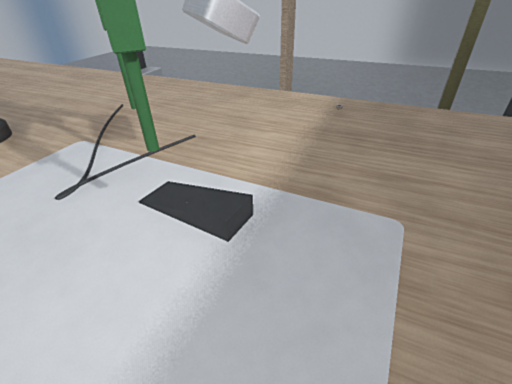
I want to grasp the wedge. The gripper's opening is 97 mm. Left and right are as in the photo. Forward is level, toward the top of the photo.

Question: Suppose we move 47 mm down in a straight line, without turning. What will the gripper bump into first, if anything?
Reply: Nothing
